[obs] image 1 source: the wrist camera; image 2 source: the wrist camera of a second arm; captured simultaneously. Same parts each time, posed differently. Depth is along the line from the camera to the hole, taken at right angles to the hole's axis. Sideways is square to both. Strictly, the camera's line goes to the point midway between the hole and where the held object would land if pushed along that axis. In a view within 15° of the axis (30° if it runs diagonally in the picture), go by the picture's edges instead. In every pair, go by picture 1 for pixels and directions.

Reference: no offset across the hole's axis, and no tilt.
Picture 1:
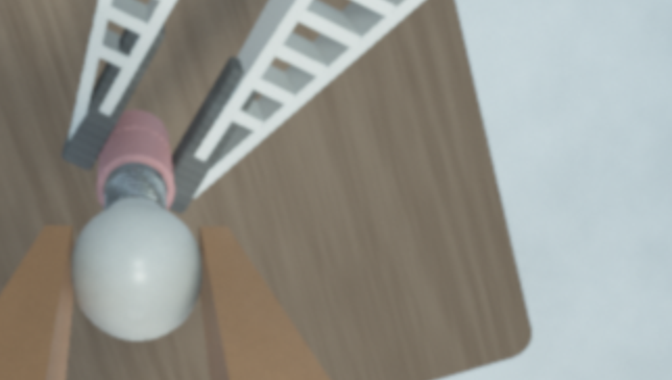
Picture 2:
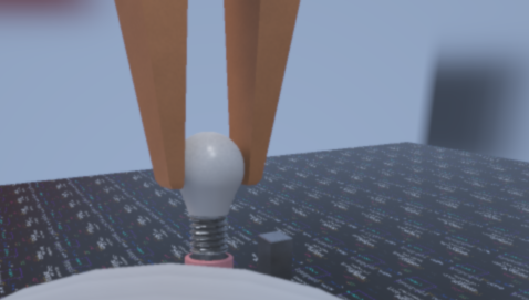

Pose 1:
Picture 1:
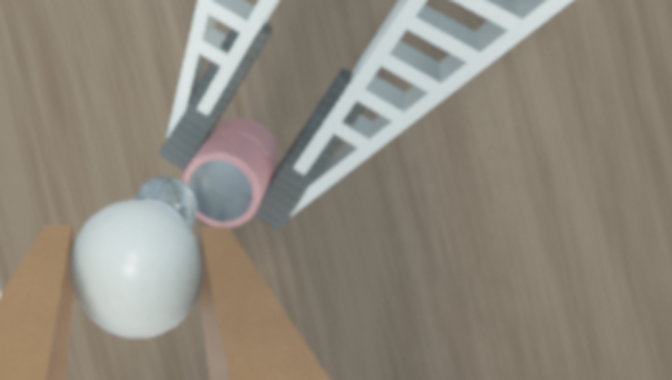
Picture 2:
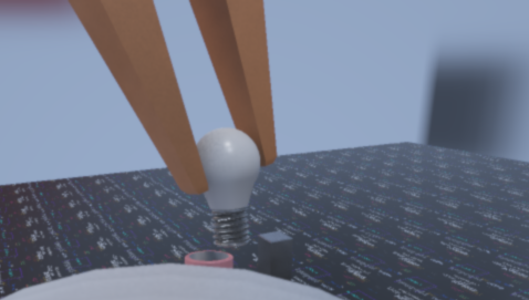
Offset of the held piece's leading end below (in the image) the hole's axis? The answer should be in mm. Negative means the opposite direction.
2.9
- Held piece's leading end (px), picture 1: [166, 203]
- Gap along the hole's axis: 2.7 mm

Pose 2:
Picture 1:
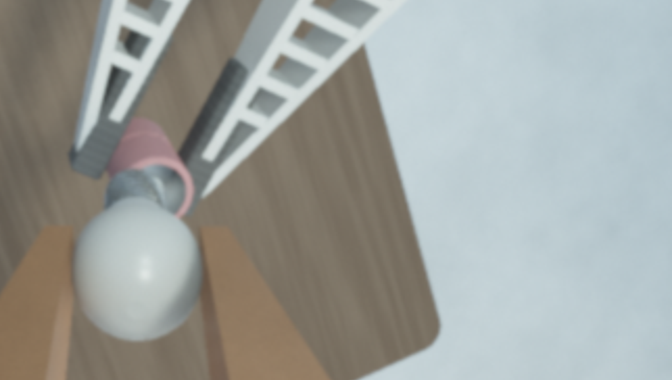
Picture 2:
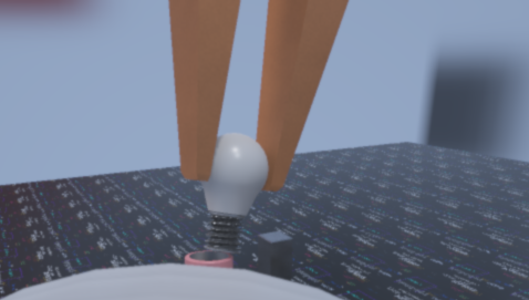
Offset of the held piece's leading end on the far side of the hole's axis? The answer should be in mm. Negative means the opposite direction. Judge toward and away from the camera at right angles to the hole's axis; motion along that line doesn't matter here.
-2.3
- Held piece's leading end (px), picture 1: [135, 194]
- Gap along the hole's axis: 1.4 mm

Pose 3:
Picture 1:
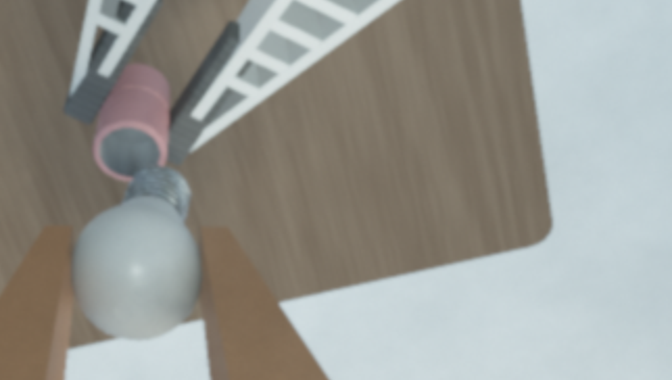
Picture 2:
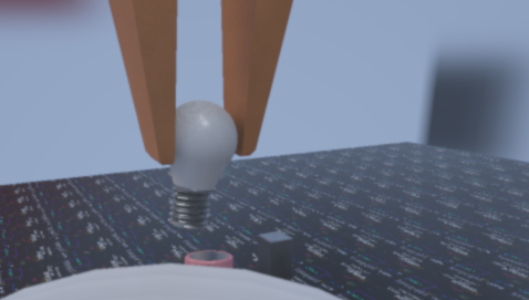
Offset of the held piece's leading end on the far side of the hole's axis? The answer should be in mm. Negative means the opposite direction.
0.5
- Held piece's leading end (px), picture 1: [159, 191]
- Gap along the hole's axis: 10.5 mm

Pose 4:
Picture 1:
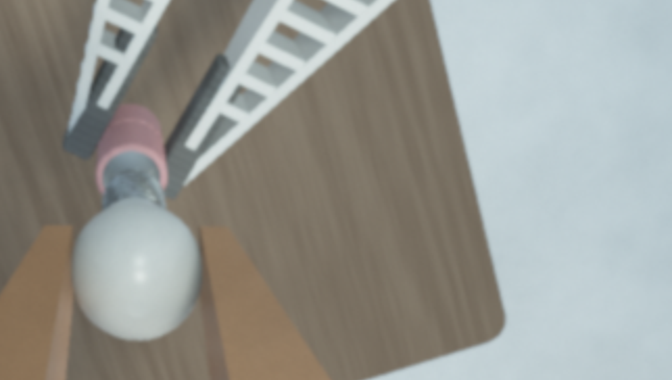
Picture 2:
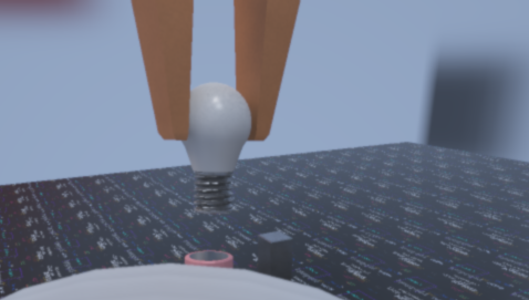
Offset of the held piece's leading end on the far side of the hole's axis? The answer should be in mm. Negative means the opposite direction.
-3.6
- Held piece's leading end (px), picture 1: [133, 196]
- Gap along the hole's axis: 14.6 mm

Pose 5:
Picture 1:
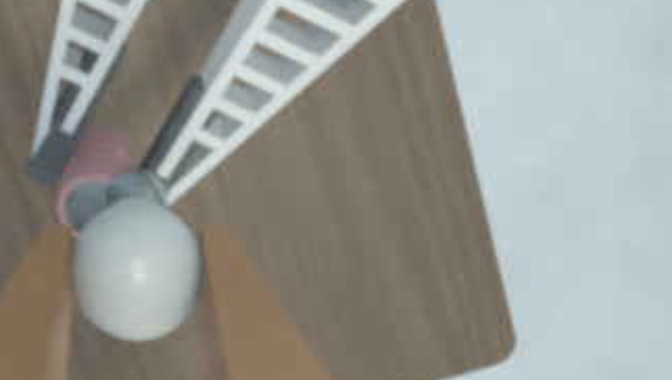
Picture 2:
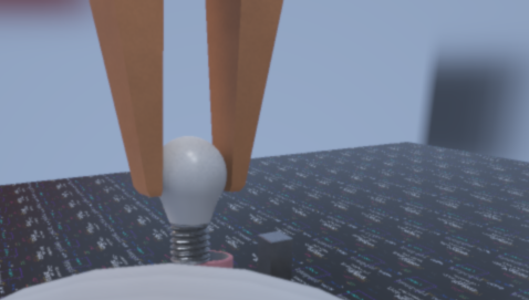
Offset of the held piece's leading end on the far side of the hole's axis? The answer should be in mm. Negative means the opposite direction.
-3.6
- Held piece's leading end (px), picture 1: [135, 195]
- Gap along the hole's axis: 0.2 mm
